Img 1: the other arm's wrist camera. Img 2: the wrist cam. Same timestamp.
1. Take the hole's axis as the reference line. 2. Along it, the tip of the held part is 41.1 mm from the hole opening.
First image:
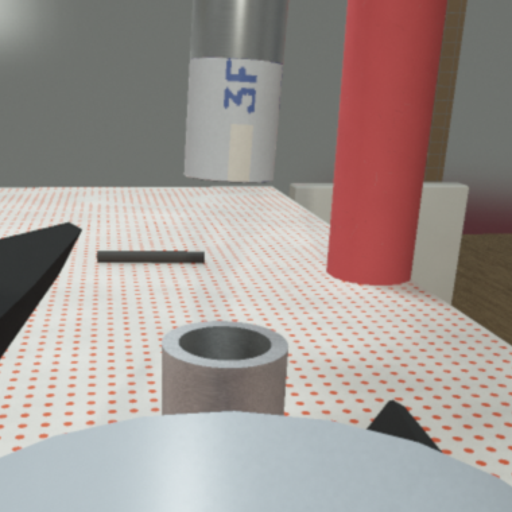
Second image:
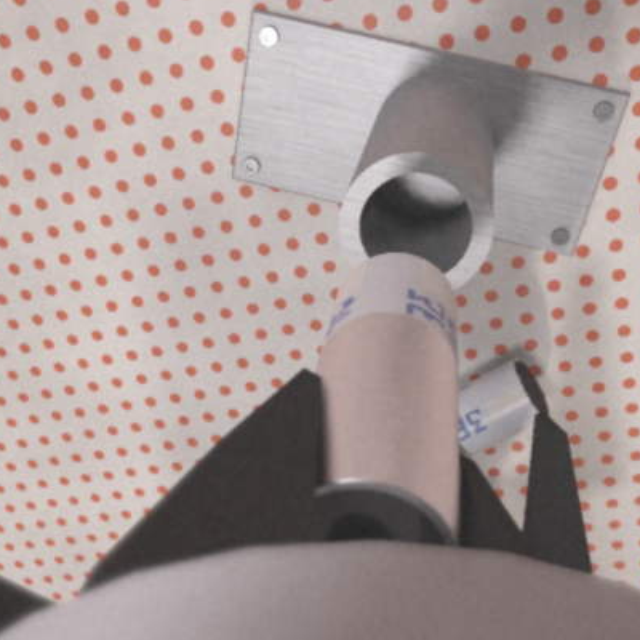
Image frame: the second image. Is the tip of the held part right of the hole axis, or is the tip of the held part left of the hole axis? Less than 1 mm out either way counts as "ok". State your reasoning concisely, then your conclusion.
Tip at (395, 310), hole at (415, 229)
Gap along the axis ≈ 41.1 mm
Pushed straight in, it lands at (413, 224)
Its miss has a component of 3.0 px left
Scale that way ≈ 4.78 px/mm
Offset = 3.0 / 4.78 = 0.6 mm
=> ok
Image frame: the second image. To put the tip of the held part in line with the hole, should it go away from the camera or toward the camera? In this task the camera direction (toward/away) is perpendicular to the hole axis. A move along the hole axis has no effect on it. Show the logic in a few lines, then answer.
The second image: tip at (395, 310), hole at (415, 229)
The first image: tip at (228, 178), hole at (224, 342)
Let g be the gap along the axis, d the offset away from the second image's camera, and s the offset to the right in the second image
s ≈ -0.6 mm
In the second image it looks 14.1 mm out along the axis: 0.36 g + 0.93 d = 14.1
In the first image it looks 38.6 mm out along the axis: 0.93 g - 0.36 d - 0.08 s = 38.6
Solving: g = 41.2 mm, d = -0.8 mm
=> away
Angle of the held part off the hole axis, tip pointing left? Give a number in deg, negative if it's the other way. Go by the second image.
1
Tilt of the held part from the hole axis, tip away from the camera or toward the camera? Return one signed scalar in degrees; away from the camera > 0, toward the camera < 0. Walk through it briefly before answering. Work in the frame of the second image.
Tip at (395, 310)
50 mm back along its center line: (375, 464)
If it were straight, that would be at (361, 483)
The difference has a component of 20.8 px toward the camera
At about 6.36 px/mm, that's 20.8 / 6.36 = 3.3 mm
Its tail end leans asin(3.3 / 50) = 4° that way, so its tip points away from the camera
=> 4
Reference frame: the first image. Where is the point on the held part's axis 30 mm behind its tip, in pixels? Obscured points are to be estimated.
(237, 42)
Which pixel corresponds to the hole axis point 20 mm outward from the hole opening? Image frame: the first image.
(227, 266)
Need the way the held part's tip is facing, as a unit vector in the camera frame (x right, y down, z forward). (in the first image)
[-0.06, 0.96, 0.29]
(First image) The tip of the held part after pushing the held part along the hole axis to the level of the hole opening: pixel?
(223, 340)
